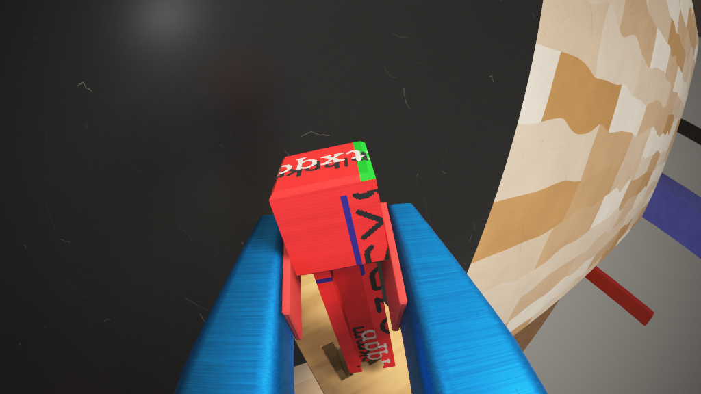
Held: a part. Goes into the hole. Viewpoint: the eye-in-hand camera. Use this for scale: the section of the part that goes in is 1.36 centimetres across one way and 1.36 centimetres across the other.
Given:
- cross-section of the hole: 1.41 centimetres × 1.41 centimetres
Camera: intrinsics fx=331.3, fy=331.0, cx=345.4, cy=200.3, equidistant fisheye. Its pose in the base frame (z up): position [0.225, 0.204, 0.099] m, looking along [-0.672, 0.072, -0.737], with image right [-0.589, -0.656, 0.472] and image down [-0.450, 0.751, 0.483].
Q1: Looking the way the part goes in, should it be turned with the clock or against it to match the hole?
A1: Against it

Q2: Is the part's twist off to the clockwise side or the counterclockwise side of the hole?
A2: clockwise

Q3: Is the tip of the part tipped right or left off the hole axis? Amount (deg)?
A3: right, 3°

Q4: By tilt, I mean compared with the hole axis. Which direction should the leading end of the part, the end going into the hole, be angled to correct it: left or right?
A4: left

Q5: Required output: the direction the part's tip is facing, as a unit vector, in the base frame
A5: [-0.82, 0.55, 0.16]

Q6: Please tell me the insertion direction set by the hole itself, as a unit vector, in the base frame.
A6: [-0.83, 0.55, 0.00]

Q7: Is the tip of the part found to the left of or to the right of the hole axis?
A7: right

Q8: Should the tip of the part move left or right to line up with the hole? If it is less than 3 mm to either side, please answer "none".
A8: left

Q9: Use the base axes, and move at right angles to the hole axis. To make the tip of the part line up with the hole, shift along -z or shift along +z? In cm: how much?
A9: -z, 0.49 cm

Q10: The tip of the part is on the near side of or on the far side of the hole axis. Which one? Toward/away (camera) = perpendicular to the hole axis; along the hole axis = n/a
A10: near side

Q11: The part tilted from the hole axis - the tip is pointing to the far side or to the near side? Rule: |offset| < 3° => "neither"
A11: near side

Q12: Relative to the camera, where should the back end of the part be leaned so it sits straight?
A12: Toward the camera
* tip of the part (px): (371, 353)
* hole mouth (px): (350, 352)
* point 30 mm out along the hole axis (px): (336, 300)
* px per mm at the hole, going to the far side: 2.7
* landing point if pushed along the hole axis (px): (371, 356)
